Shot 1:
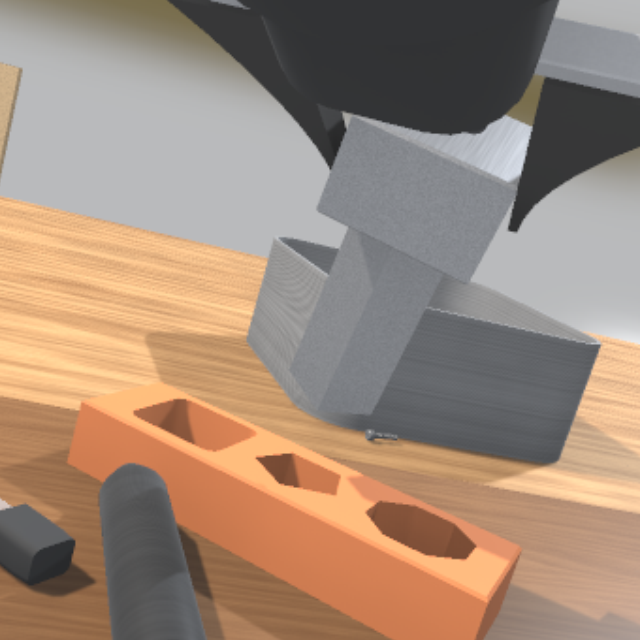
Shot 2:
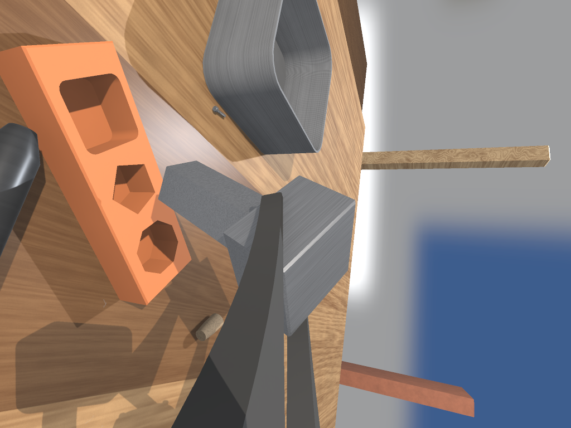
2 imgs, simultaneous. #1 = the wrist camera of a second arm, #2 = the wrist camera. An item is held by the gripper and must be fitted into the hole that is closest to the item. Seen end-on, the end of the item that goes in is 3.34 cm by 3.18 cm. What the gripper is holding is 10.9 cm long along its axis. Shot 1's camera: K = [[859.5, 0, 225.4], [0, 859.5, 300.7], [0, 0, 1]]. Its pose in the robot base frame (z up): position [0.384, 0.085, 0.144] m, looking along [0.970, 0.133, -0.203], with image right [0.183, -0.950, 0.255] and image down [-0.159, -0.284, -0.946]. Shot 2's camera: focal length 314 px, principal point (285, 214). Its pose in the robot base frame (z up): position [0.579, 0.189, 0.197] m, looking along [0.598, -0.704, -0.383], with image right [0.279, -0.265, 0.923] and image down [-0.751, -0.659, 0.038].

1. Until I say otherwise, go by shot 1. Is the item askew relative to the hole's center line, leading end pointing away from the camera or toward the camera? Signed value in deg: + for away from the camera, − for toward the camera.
+24
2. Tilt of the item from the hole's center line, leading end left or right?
left
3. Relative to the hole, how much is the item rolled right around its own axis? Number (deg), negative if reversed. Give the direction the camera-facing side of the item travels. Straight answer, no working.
+10
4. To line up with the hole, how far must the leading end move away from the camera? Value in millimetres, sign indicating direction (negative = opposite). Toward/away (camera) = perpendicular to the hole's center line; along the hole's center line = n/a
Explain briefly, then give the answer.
Shot 1: leading end at (333, 386), hole at (300, 472)
Shot 2: leading end at (181, 184), hole at (134, 187)
Let g be the gap along the axis, d the offset away from shot 1's camera, and s the offset to the right in shot 1
s ≈ 2.4 mm
In shot 1 it looks 33.2 mm out along the axis: 0.93 g + 0.36 d = 33.2
In shot 2 it looks -2.3 mm across the axis (down is positive): -0.69 d + 0.72 s = -2.3
Solving: g = 33.4 mm, d = 5.8 mm
=> -5.8
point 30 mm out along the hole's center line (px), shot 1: (323, 397)
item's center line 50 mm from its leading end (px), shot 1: (382, 280)
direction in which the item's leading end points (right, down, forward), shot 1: [-0.25, 0.77, 0.59]
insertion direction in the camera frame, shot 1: [-0.25, 0.95, 0.20]
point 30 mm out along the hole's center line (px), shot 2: (170, 187)
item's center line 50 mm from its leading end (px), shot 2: (234, 216)
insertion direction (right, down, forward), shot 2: [-0.92, -0.04, 0.38]
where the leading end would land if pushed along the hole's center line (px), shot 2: (141, 184)
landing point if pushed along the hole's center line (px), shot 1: (308, 469)
